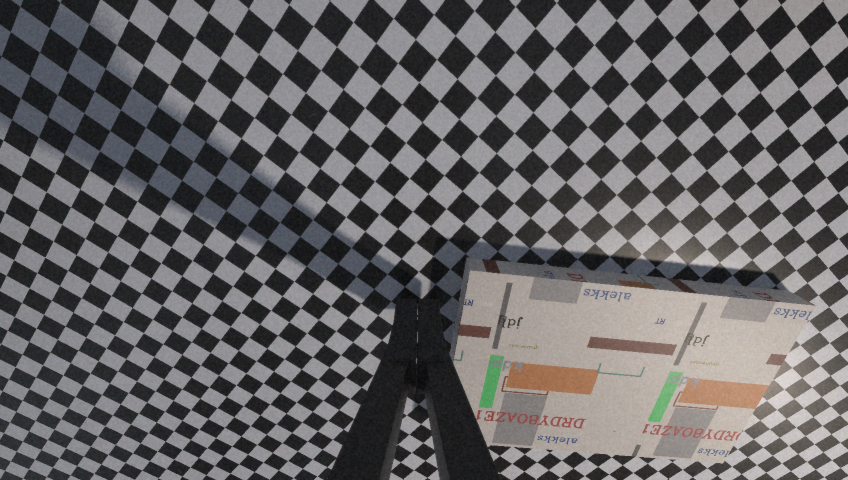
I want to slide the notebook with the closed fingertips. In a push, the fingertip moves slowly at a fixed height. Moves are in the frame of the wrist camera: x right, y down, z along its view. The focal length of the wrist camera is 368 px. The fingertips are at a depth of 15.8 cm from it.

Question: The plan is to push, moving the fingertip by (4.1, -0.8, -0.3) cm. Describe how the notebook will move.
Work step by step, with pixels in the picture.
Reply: The push goes from (417, 313) to (515, 296).
In the picture, it goes mostly right.
The center of mass is at (605, 369).
The push's line passes above the center of mass.
Pushing right, above the center of mass, turns it clockwise.
Answer: It slides, and turns clockwise by about 10° (seen from above).
